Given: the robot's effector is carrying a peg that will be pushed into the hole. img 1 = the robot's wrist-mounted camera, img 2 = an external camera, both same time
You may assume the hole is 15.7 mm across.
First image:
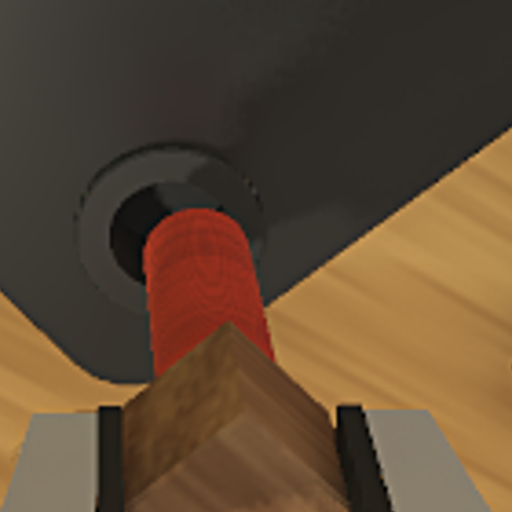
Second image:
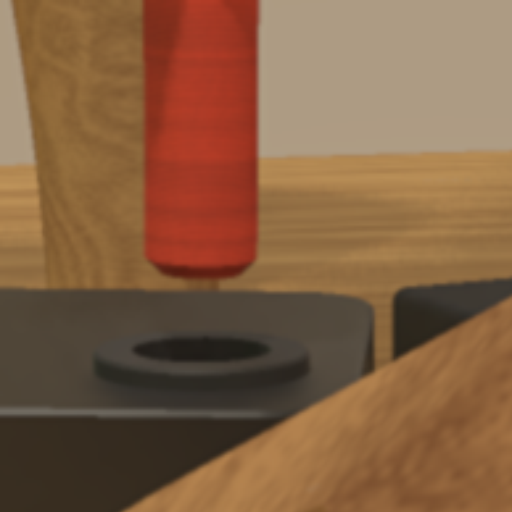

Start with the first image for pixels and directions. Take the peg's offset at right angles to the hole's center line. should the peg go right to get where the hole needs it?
no
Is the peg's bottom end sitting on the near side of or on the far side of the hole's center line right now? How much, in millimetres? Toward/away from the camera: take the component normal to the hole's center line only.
near side, 2.4 mm
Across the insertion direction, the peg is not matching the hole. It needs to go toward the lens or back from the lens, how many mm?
Back from the lens, 2.4 mm.
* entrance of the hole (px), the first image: [170, 236]
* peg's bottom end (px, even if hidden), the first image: [195, 247]
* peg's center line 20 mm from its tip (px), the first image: [210, 337]
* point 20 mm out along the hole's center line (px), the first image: [177, 319]
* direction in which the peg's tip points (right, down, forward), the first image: [-0.02, -0.38, 0.92]
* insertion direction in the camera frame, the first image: [0.00, -0.38, 0.93]
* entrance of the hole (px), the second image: [201, 349]
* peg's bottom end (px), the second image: [201, 273]
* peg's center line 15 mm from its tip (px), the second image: [201, 138]
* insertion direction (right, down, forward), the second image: [-0.01, 0.94, 0.35]
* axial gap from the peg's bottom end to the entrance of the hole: 7.9 mm
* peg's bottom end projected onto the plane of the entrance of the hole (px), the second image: [202, 343]
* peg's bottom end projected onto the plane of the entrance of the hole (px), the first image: [191, 217]
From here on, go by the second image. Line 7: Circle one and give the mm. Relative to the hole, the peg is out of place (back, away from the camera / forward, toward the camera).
Back, away from the camera, 3.8 mm
